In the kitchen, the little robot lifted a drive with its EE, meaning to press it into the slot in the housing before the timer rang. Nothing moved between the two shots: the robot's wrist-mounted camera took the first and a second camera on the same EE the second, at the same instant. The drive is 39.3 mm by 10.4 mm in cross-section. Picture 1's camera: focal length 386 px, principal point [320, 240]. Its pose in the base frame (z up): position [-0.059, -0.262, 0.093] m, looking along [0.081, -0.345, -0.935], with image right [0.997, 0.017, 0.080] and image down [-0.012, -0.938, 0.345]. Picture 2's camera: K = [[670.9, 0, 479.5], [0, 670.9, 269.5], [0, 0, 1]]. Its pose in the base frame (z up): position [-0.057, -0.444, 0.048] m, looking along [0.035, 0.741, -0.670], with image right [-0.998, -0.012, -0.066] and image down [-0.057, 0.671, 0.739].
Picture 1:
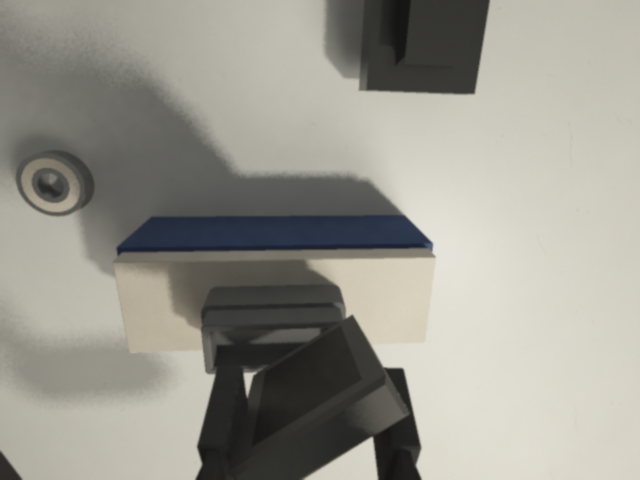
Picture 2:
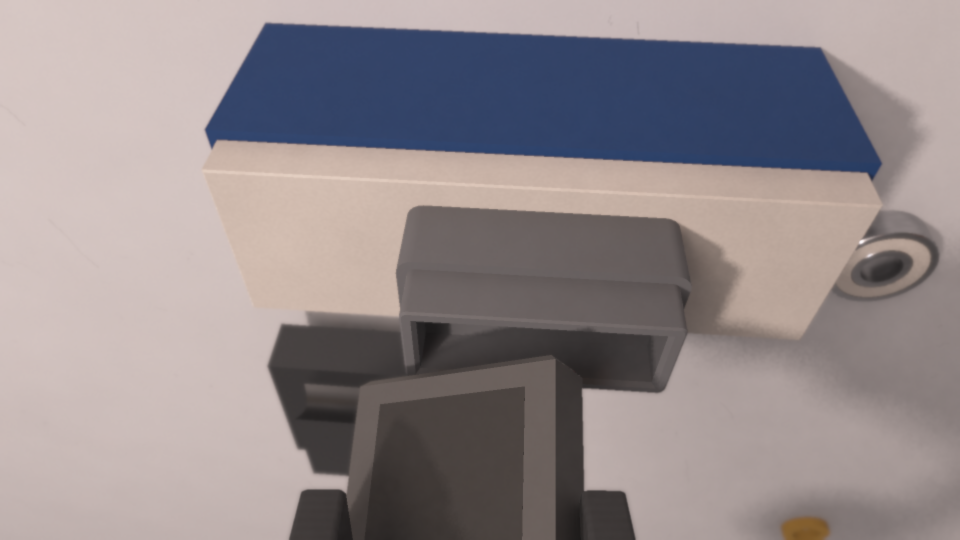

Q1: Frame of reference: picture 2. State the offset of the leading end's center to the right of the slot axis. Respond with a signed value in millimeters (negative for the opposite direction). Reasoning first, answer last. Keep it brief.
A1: Leading end at [466, 375], slot at [538, 356]
Gap along the axis ≈ 4.9 mm
Pushed straight in, it lands at [468, 352]
Its miss has a component of 69.8 px to the left
Scale that way ≈ 5.56 px/mm
Offset = 69.8 / 5.56 = 12.6 mm
Answer: -12.6
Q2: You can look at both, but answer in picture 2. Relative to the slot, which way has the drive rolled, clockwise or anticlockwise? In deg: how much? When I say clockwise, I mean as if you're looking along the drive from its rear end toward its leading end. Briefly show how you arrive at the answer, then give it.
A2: Across its leading end, its midline runs from [383, 387] to [562, 362]
Matched to the slot, that would run from [362, 371] to [571, 380]
So it's rolled about 31° anticlockwise
Answer: Anticlockwise, 31°
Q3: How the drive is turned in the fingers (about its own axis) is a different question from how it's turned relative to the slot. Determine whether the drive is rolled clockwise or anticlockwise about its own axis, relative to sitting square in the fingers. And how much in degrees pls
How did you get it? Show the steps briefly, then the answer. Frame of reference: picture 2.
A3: Across its leading end, its midline runs from [383, 387] to [562, 362]
Square in the fingers, that would run from [361, 370] to [571, 381]
So it's rolled about 32° anticlockwise
Answer: Anticlockwise, 32°
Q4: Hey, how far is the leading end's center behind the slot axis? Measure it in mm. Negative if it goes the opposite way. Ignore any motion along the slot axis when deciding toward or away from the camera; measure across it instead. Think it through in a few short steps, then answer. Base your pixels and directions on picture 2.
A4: Picture 2: leading end at [466, 375], slot at [538, 356]
Picture 1: leading end at [310, 355], slot at [274, 348]
Let g be the gap along the axis, d the offset away from picture 2's camera, and s the offset to the right in picture 2
s ≈ -12.6 mm
In picture 2 it looks 3.6 mm out along the axis: 0.82 g + 0.57 d + 0.04 s = 3.6
In picture 1 it looks 2.0 mm out along the axis: 0.59 g - 0.81 d + 0.06 s = 2.0
Solving: g = 4.9 mm, d = 0.2 mm
Answer: 0.2
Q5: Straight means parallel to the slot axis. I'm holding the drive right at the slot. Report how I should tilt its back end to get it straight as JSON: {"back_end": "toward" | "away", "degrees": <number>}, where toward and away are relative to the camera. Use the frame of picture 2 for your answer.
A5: {"back_end": "toward", "degrees": 16}
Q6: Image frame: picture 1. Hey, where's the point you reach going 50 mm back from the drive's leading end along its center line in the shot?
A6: [320, 443]
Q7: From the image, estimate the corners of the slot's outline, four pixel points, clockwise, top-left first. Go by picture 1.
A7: [209, 333], [336, 329], [335, 363], [212, 368]
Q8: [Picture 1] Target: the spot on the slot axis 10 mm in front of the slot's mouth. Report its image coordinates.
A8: [273, 367]
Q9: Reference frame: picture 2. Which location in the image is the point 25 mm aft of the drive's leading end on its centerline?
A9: [457, 527]
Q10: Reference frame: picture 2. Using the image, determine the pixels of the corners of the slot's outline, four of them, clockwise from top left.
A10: [415, 324], [669, 339], [652, 385], [419, 371]
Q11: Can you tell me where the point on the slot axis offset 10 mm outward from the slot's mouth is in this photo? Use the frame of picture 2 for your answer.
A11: [537, 404]
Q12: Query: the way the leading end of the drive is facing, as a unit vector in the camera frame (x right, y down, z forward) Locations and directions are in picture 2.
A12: [0.05, -0.90, 0.44]
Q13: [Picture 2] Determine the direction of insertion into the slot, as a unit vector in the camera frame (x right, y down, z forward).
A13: [0.07, -0.74, 0.67]
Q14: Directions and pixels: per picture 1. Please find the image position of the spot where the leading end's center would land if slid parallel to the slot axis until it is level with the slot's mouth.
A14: [310, 347]
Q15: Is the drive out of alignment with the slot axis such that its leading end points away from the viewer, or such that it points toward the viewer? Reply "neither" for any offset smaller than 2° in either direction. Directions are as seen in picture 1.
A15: Away
